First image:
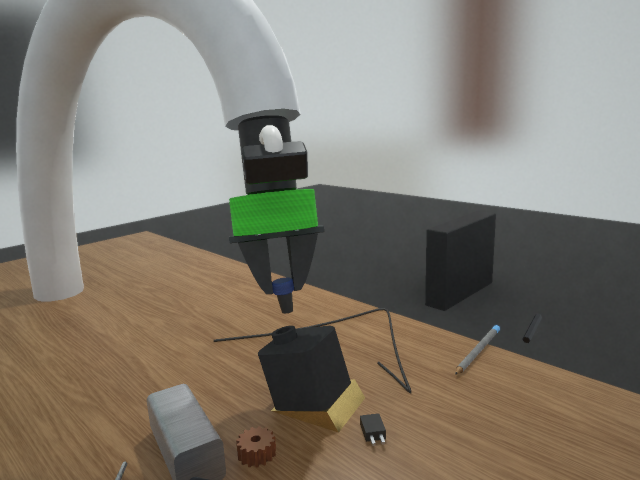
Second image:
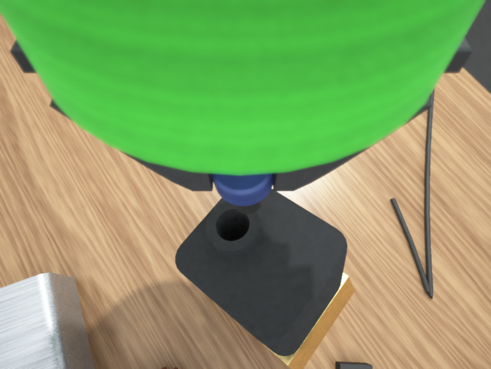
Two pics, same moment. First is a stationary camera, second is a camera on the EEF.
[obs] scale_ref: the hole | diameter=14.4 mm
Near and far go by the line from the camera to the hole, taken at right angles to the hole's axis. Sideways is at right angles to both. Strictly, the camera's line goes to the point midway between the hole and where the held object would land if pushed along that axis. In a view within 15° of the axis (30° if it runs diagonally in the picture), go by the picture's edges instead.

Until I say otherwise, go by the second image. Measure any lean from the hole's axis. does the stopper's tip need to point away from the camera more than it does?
no

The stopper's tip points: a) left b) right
a

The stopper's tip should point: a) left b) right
b

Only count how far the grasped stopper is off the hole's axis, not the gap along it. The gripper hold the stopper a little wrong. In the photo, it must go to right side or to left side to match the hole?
Left side

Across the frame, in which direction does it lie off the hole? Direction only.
right
